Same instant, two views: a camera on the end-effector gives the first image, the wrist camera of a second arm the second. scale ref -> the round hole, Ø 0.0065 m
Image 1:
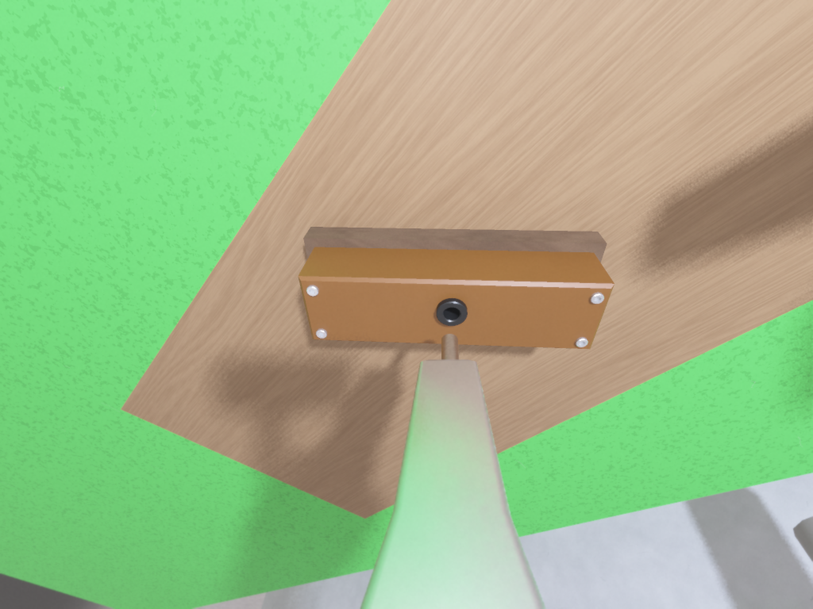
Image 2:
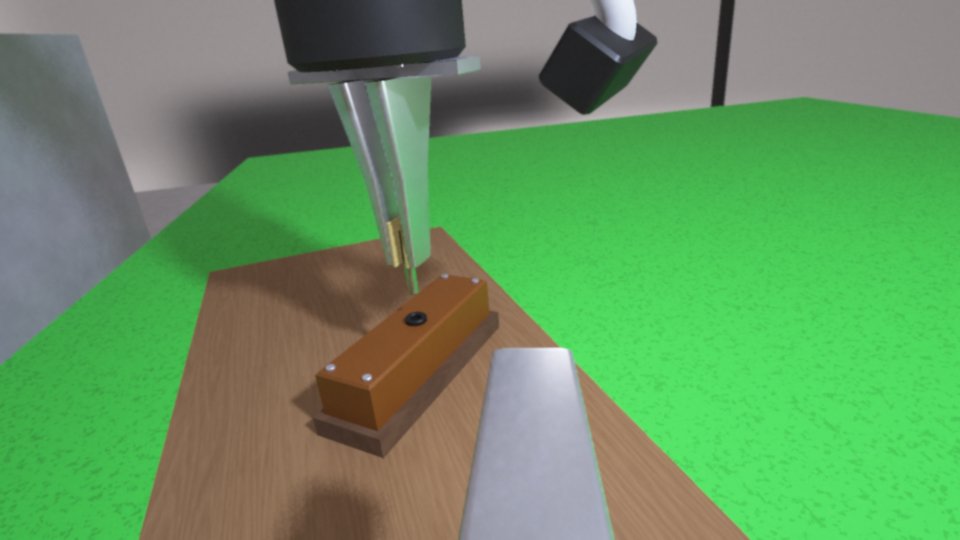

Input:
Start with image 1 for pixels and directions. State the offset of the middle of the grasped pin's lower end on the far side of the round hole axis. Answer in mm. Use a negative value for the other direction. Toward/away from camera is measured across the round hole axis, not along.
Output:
0.0
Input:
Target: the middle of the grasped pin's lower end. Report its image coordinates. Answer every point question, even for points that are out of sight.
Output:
(449, 338)
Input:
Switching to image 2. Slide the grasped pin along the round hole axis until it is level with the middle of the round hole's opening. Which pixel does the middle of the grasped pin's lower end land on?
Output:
(416, 315)
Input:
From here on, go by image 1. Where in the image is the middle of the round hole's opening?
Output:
(451, 314)
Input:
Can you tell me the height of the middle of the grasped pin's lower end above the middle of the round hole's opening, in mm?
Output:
14.1
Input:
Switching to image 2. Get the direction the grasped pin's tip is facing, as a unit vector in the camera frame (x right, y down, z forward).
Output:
[0.08, 0.91, 0.41]
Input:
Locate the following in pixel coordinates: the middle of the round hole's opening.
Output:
(415, 316)
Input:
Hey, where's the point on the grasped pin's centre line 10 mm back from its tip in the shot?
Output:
(410, 276)
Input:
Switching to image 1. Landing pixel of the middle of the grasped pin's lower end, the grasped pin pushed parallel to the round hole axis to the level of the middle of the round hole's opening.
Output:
(448, 314)
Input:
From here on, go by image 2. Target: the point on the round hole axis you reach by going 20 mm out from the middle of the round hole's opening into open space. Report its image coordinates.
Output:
(410, 284)
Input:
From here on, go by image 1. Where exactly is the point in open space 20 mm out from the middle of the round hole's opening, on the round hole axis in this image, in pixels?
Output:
(453, 349)
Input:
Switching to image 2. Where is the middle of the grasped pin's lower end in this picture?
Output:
(413, 293)
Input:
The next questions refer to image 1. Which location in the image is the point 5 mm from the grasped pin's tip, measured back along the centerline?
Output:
(449, 348)
